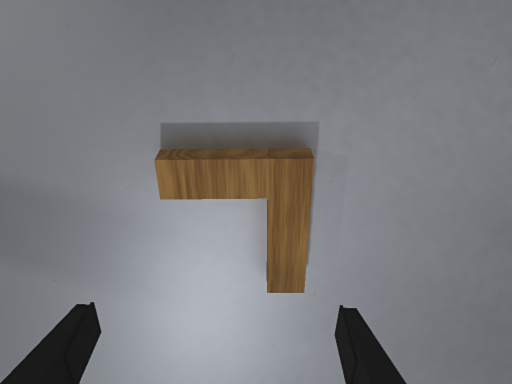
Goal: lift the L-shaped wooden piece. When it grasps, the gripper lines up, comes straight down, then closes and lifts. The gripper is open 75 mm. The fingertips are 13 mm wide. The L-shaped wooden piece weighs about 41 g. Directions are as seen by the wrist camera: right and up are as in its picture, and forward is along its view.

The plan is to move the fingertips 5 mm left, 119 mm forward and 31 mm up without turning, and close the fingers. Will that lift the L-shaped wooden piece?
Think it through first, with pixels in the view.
Open fingertips: (170, 204) and (288, 206)
Their height above the table: 7 mm
Way in: a finger hits the L-shaped wooden piece at (291, 204).
Answer: No.
